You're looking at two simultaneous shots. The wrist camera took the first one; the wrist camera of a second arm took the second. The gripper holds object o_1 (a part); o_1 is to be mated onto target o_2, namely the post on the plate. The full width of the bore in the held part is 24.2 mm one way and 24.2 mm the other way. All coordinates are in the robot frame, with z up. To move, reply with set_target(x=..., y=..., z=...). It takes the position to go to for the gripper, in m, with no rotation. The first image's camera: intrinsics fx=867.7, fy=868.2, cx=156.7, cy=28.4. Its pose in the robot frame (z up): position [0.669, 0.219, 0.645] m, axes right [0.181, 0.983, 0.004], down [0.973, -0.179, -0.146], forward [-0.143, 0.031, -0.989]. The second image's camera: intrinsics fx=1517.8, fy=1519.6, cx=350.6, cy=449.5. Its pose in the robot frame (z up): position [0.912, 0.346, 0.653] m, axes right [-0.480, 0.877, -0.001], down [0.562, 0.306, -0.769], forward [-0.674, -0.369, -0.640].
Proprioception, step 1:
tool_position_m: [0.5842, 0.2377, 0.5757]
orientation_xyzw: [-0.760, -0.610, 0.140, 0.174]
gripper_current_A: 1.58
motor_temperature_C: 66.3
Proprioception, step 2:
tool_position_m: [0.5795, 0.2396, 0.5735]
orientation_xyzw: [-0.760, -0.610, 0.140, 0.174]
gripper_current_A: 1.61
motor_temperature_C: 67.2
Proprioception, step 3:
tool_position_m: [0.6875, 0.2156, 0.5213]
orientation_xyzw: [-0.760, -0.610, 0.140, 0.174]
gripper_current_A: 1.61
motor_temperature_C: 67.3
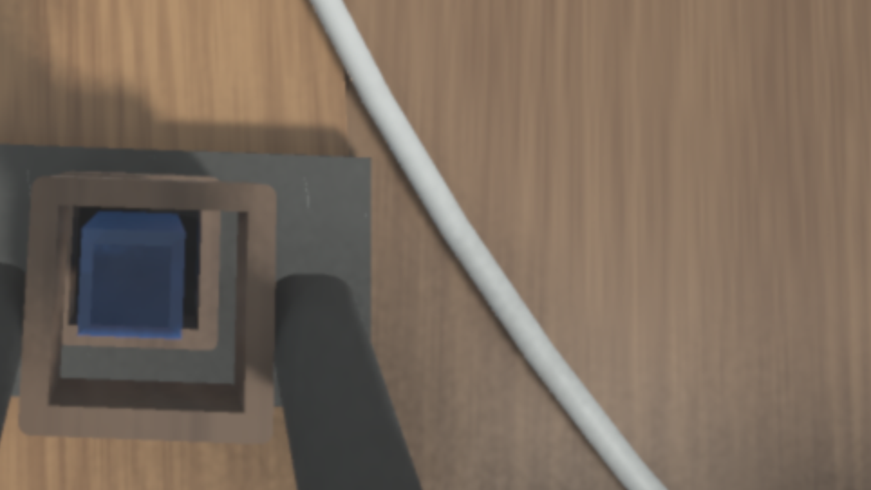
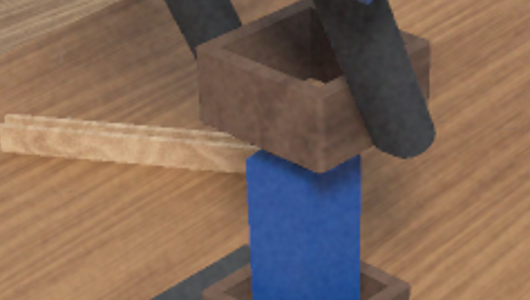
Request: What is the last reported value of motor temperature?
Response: 67.3 C
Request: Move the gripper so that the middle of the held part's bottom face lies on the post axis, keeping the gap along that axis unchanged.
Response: set_target(x=0.6872, y=0.2127, z=0.5213)
